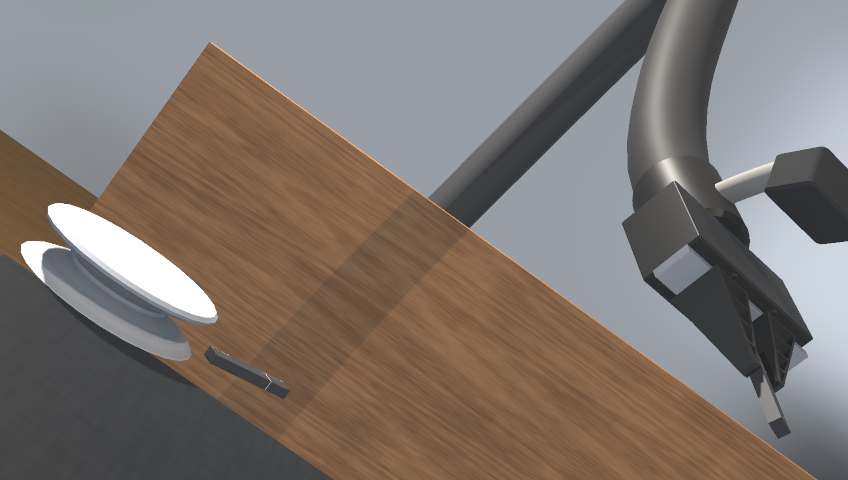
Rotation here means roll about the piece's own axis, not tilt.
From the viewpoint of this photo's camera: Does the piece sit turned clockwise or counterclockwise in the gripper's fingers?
clockwise
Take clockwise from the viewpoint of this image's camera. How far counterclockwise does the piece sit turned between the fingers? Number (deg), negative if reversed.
-13
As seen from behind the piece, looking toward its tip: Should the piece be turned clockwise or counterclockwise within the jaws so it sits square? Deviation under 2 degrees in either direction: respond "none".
clockwise
